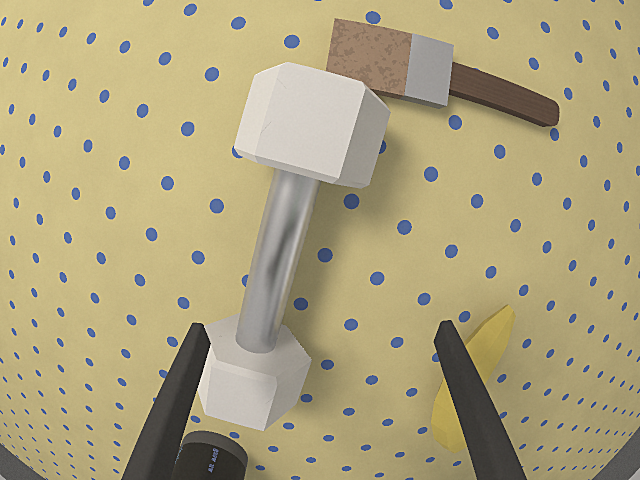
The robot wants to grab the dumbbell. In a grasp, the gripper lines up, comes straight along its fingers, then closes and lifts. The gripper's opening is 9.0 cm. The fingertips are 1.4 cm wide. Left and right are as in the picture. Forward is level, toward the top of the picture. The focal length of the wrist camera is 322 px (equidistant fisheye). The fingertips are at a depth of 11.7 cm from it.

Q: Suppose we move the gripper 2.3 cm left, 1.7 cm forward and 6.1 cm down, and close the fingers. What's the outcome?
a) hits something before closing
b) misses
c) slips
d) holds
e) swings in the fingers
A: e
